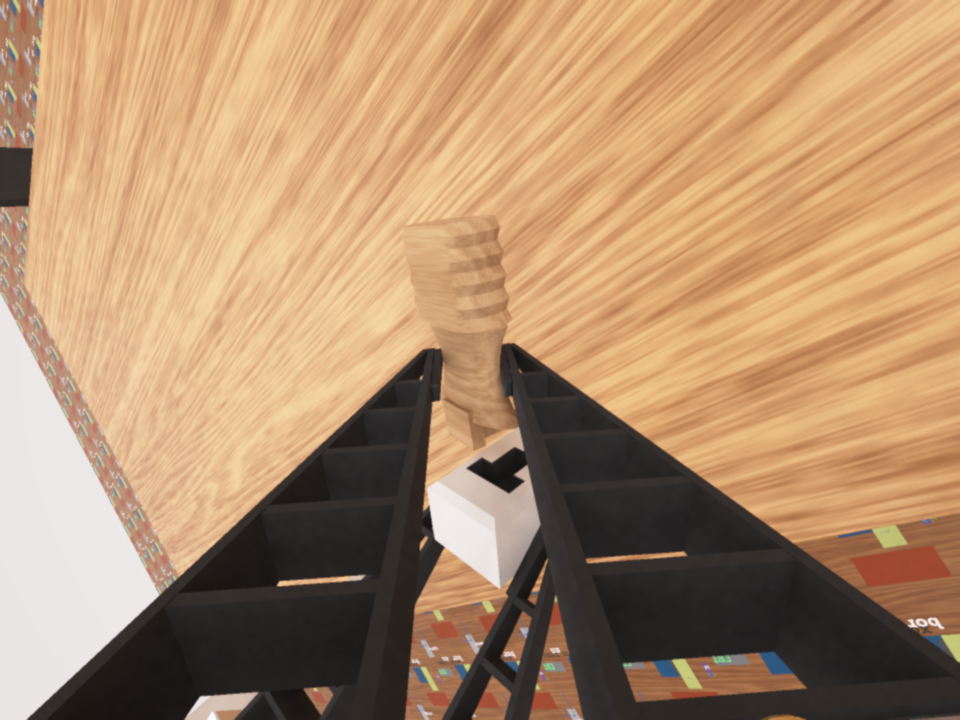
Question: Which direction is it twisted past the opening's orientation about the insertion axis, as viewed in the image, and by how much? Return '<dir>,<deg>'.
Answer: clockwise,11

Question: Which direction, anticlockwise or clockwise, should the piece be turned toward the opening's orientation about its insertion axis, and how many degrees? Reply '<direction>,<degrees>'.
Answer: anticlockwise,11

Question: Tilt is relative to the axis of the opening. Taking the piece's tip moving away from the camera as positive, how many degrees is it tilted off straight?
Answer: -7°

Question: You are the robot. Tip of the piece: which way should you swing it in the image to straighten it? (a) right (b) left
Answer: b

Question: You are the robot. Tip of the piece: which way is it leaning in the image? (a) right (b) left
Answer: a

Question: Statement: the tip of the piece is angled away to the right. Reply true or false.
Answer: true

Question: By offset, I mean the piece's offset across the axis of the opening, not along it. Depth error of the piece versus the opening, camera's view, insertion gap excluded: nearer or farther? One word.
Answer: farther

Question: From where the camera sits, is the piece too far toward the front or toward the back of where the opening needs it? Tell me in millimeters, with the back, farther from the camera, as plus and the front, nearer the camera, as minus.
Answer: +6.0 mm

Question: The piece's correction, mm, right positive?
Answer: 6.2 mm

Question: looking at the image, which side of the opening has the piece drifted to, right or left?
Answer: left

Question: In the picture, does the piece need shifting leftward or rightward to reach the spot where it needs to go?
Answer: It needs shifting rightward.
